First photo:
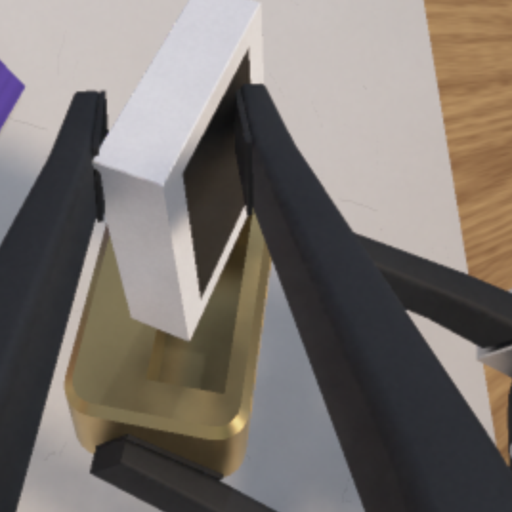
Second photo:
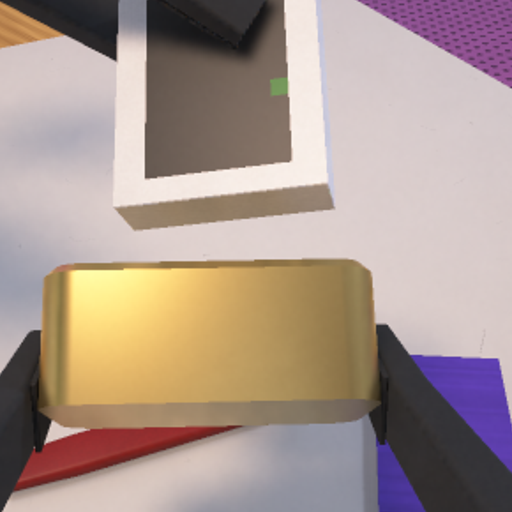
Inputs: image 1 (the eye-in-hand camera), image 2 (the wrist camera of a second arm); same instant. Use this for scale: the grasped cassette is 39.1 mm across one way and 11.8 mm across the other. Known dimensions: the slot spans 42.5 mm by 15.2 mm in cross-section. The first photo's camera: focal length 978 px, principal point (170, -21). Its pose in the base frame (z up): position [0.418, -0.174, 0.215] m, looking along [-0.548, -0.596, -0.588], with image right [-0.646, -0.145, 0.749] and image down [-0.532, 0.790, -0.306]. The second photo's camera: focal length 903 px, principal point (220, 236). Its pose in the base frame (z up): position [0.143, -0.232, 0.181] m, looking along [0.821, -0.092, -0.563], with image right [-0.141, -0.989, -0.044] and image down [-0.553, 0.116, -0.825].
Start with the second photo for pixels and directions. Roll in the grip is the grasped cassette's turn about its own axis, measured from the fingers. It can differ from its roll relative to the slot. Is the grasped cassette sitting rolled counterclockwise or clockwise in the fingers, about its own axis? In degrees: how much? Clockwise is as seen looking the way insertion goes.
27° clockwise
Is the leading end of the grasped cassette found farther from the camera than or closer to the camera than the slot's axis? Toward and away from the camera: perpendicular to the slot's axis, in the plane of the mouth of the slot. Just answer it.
Farther
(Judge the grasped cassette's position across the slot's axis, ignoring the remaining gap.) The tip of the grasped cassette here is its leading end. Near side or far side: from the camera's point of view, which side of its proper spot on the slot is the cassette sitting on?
Far side
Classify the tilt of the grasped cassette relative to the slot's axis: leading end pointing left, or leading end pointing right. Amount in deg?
0°
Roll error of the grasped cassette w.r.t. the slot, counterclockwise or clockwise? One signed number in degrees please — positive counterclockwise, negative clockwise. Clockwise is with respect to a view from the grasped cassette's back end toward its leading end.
-14
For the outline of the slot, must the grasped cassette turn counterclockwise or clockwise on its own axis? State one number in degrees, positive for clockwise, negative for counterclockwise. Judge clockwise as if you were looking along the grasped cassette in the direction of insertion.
-14
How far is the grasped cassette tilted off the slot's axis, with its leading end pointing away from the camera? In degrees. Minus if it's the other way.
-4
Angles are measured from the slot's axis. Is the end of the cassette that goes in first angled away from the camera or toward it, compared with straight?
toward
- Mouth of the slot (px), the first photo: (203, 283)
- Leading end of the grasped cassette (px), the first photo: (202, 241)
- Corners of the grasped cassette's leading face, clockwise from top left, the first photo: (214, 155), (266, 172), (189, 342), (131, 318)
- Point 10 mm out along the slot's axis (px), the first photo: (203, 260)
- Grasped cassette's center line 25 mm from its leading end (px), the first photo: (193, 169)
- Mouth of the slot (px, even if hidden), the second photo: (214, 277)
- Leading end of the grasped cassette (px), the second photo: (225, 208)
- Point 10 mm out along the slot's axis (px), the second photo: (213, 224)
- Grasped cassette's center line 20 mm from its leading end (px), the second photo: (223, 112)
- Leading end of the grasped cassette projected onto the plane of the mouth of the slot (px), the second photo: (226, 278)
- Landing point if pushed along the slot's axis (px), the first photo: (202, 273)
